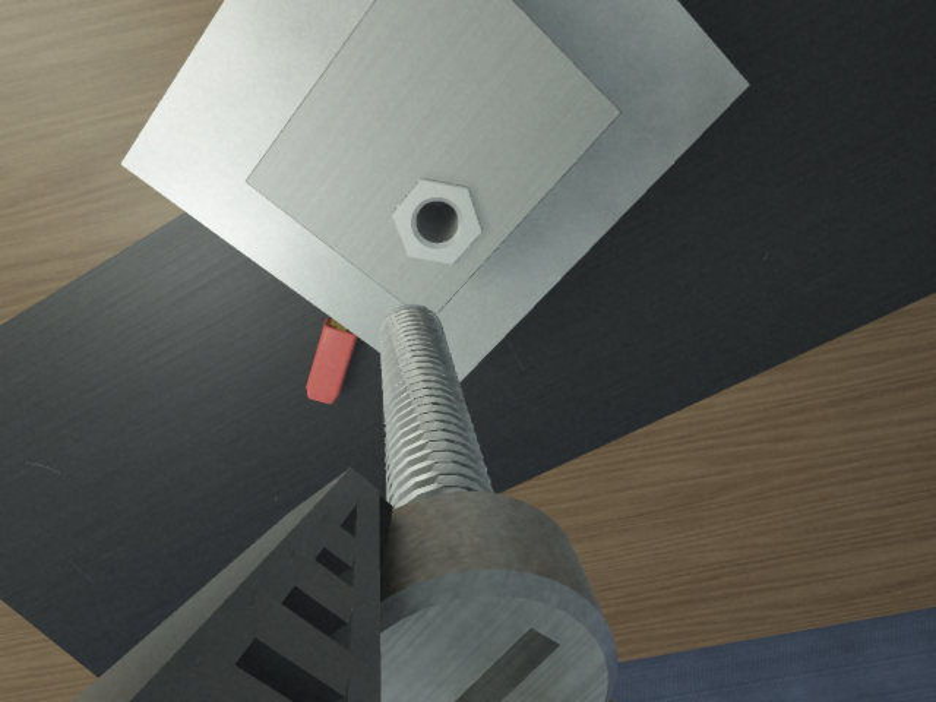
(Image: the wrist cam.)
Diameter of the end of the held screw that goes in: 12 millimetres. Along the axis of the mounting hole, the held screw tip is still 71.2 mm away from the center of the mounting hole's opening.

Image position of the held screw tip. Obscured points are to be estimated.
[411, 332]
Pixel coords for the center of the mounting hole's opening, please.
[437, 223]
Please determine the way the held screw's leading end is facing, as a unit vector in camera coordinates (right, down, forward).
[-0.14, -0.37, 0.92]
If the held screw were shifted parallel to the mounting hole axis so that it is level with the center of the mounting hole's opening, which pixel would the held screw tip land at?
[422, 230]
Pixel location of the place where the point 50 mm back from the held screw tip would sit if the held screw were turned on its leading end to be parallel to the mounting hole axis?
[394, 507]
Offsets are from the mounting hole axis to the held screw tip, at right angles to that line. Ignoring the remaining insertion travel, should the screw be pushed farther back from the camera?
No.
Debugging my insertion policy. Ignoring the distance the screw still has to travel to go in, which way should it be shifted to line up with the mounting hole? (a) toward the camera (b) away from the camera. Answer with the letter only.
a
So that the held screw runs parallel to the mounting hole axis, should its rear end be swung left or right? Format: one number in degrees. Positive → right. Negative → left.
-5
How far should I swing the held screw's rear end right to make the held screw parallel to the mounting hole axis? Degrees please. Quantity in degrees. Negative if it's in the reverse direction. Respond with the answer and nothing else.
-5
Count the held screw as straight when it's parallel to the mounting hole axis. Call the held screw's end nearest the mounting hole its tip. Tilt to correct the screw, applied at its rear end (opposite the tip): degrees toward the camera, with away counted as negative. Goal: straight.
-4°
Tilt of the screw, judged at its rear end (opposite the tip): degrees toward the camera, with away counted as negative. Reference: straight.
4°
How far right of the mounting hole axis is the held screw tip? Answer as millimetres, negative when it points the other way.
-4
